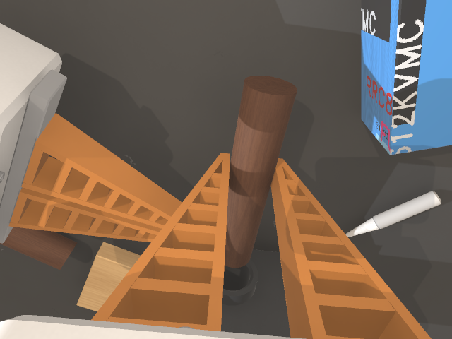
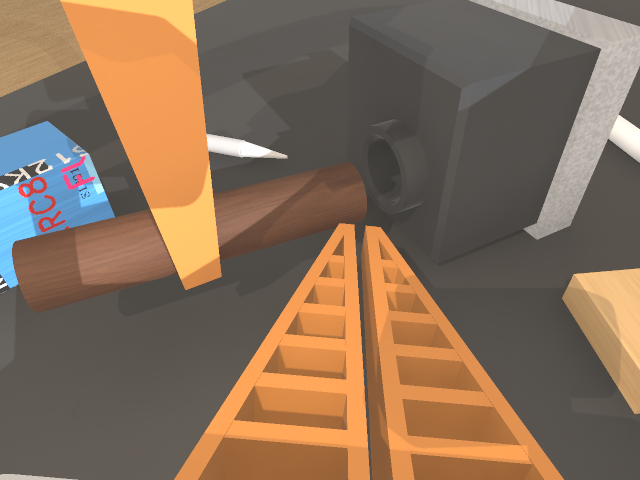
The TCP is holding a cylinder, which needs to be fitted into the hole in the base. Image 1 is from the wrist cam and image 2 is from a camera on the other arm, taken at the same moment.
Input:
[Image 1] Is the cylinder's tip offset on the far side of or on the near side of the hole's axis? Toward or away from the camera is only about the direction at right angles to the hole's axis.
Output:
Far side
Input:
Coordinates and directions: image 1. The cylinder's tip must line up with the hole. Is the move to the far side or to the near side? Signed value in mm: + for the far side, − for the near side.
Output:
-4.6
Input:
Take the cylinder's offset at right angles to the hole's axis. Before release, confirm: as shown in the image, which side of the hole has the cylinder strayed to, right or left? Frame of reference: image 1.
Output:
Left
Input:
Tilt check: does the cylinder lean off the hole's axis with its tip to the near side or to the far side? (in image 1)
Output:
Far side
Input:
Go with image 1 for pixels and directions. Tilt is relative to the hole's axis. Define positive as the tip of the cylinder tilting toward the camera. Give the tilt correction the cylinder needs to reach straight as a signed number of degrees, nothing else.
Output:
2
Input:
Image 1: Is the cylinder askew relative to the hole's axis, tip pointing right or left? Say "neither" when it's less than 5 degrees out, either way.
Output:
neither
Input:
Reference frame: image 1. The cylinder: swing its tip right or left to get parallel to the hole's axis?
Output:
Right
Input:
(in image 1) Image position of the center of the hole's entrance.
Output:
(231, 271)
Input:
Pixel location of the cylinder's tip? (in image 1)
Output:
(233, 252)
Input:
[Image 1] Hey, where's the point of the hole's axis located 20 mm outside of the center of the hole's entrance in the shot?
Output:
(235, 248)
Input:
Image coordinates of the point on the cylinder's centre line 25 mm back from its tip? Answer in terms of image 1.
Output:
(240, 221)
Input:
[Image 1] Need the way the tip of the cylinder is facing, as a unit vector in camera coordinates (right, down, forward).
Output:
[-0.13, 0.81, 0.57]
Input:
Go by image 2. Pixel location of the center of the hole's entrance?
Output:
(380, 171)
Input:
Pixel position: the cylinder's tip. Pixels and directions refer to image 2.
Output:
(352, 191)
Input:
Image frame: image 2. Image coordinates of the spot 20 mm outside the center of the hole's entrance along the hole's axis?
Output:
(328, 187)
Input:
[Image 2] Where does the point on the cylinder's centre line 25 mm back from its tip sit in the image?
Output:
(283, 210)
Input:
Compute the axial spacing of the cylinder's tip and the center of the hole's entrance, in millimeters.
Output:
11.2
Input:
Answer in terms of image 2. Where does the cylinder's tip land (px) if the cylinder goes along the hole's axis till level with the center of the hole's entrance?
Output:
(380, 182)
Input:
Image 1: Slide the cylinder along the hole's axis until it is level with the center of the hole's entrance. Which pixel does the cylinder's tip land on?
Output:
(231, 265)
